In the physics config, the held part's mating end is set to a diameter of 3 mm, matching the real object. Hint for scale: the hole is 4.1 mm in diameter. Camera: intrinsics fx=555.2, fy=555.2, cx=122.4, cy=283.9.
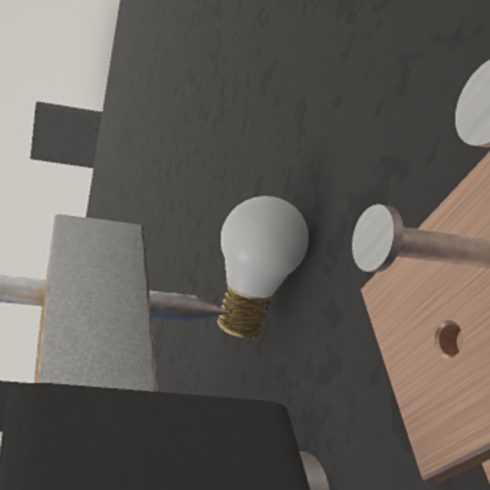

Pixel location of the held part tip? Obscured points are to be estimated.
(228, 311)
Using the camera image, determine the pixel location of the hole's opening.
(448, 339)
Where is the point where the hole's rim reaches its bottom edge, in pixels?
(446, 355)
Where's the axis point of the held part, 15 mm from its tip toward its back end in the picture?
(101, 299)
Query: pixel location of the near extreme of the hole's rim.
(460, 340)
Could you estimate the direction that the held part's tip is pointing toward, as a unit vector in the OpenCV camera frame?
[0.98, 0.11, 0.18]
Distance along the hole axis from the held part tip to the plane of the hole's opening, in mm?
29.8 mm
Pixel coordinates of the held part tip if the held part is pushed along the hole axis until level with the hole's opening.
(453, 335)
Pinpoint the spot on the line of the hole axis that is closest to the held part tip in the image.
(225, 315)
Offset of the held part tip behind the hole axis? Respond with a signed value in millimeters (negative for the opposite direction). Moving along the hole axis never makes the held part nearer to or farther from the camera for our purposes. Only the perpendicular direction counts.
-0.8
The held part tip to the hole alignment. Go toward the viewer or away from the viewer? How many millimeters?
0.8 mm away
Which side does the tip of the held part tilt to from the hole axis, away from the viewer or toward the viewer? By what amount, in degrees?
1° away
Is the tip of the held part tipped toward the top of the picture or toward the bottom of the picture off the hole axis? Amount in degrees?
0°
